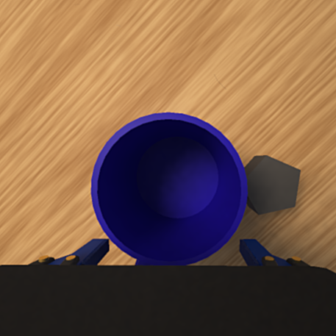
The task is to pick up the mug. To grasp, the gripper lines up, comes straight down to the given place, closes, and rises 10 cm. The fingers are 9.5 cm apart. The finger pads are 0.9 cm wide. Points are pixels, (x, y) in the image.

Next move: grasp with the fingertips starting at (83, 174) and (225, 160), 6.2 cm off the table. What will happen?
A finger hits the mug on the way in.
